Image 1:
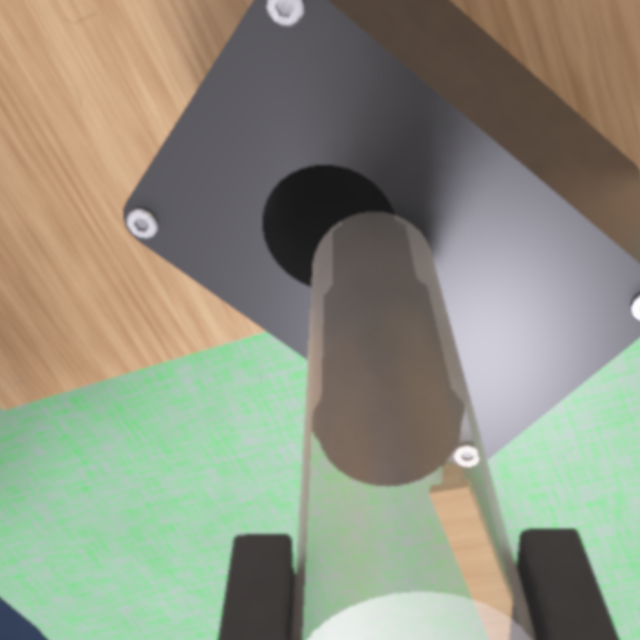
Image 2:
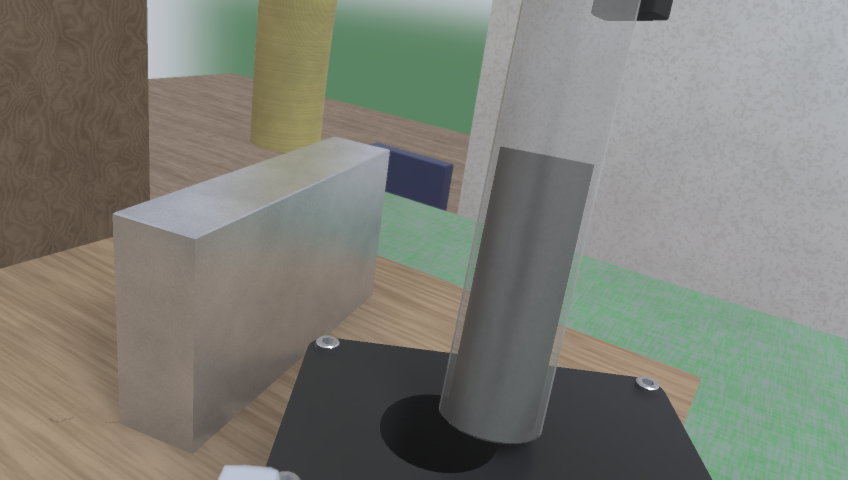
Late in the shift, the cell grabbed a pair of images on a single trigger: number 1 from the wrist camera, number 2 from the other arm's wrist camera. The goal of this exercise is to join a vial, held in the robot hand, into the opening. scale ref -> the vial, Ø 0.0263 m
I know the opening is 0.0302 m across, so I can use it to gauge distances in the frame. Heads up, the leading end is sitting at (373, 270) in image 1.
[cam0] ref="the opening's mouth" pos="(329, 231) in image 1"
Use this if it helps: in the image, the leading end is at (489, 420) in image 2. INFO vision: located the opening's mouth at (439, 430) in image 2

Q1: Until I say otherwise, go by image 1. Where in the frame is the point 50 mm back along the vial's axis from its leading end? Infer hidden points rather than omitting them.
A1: (383, 374)
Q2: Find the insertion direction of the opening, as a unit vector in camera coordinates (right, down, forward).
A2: [0.16, -0.62, 0.77]
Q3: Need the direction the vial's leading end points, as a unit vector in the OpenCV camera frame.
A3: [0.00, -0.51, 0.86]
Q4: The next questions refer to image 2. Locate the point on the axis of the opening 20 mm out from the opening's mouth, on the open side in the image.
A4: (451, 362)
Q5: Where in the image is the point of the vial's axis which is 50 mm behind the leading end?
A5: (531, 227)
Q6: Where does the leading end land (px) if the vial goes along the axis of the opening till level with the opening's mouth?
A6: (486, 433)
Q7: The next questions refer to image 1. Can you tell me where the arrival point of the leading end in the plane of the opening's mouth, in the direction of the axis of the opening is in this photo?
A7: (375, 261)
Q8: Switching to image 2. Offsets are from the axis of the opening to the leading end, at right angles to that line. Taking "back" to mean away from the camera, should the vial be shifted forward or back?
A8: forward
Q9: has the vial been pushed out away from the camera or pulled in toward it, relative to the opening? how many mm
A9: pushed out away from the camera, 2.8 mm
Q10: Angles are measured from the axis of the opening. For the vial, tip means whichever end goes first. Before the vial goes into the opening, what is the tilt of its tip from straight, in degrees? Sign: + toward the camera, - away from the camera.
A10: +13°
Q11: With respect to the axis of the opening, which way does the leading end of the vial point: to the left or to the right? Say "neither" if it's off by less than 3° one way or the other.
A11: neither
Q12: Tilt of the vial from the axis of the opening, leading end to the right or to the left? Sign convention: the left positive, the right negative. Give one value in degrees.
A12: 1
